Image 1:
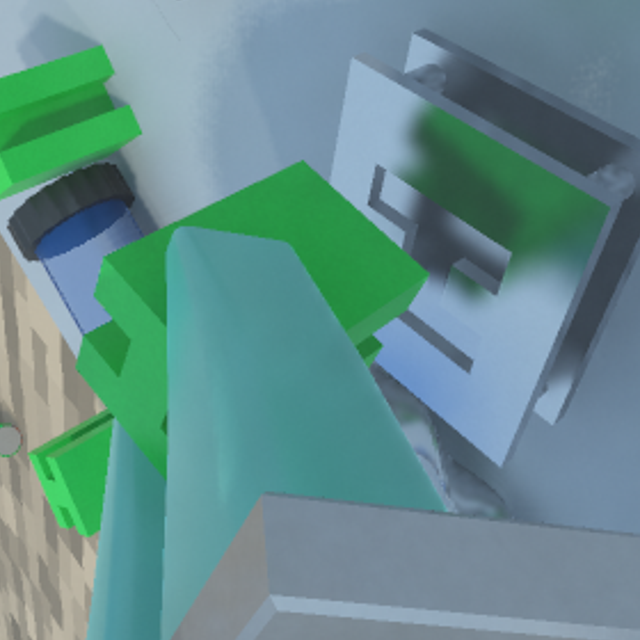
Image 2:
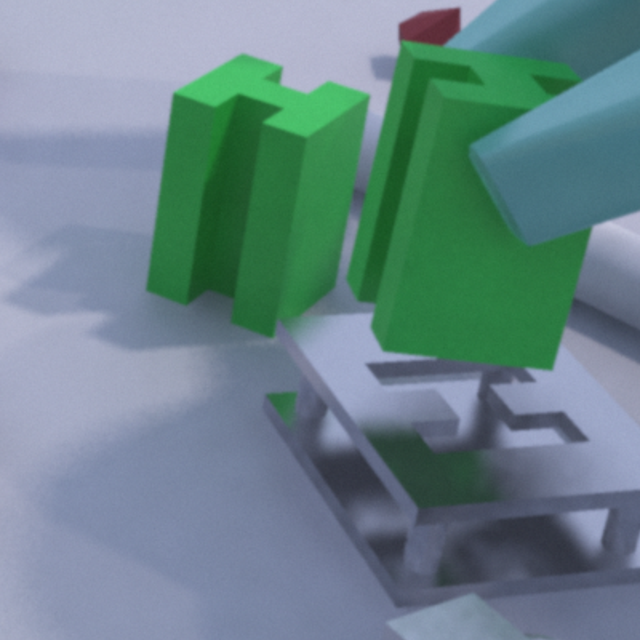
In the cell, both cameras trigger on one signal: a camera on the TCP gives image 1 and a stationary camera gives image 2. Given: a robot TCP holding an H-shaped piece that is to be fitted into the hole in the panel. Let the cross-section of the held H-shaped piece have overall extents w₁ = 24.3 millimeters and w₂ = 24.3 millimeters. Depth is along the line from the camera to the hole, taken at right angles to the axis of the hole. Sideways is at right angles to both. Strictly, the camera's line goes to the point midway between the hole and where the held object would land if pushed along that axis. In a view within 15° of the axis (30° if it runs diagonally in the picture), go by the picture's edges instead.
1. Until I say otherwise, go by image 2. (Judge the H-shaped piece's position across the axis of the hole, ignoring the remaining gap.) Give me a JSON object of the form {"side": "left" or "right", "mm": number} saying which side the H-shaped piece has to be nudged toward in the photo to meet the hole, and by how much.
{"side": "right", "mm": 6.3}
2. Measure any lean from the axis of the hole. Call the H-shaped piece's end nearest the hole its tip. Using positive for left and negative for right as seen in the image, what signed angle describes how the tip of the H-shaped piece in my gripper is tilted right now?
2.0°
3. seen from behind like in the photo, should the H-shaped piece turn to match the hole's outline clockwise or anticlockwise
anticlockwise
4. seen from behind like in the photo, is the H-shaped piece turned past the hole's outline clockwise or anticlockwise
clockwise
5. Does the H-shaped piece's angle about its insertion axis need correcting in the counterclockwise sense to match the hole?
Yes.
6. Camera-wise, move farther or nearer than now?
Farther
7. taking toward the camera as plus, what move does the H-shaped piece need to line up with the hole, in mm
-2.3 mm
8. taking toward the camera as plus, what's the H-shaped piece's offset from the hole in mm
+2.3 mm
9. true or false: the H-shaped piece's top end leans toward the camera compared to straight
false
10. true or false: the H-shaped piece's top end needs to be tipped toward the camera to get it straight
true
